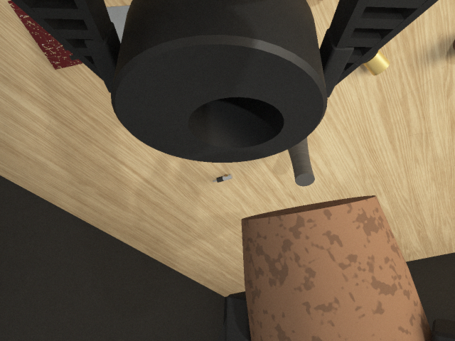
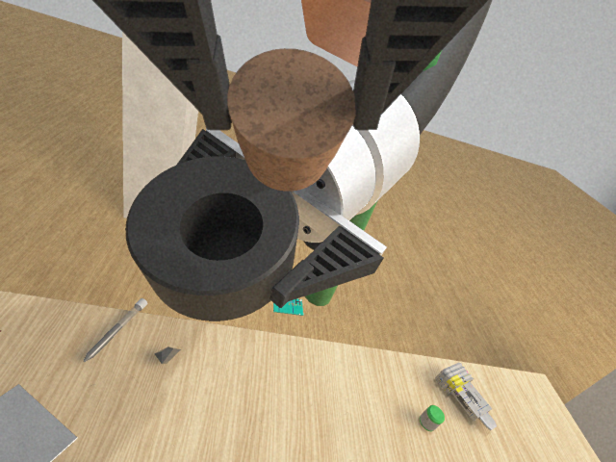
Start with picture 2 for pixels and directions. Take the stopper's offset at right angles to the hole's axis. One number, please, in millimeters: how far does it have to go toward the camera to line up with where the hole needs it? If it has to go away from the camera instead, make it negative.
+5.6 mm
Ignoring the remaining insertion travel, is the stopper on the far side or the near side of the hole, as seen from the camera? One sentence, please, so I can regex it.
It is on the far side.
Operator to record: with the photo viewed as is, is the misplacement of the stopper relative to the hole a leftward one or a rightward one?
Rightward
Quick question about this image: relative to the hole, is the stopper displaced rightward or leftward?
It's displaced rightward.
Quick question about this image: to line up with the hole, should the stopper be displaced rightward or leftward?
It should be displaced leftward.
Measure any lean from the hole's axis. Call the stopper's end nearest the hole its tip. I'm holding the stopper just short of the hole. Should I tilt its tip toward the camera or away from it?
Toward the camera.
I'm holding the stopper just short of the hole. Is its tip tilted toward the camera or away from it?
Away from the camera.
